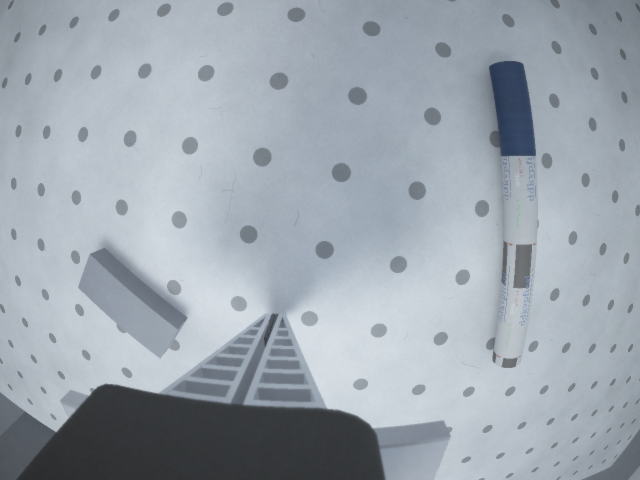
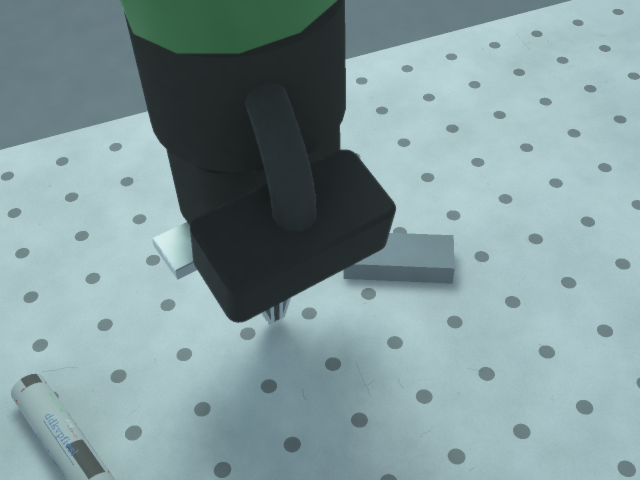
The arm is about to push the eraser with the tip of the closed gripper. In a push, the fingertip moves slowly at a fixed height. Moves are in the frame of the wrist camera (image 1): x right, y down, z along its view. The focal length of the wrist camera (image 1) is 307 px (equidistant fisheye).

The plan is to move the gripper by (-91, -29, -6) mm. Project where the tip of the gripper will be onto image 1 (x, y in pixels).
(93, 249)

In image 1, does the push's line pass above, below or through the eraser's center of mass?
Above it

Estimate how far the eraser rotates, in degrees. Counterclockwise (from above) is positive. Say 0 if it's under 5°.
9

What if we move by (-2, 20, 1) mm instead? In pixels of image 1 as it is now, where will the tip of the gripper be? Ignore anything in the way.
(272, 361)
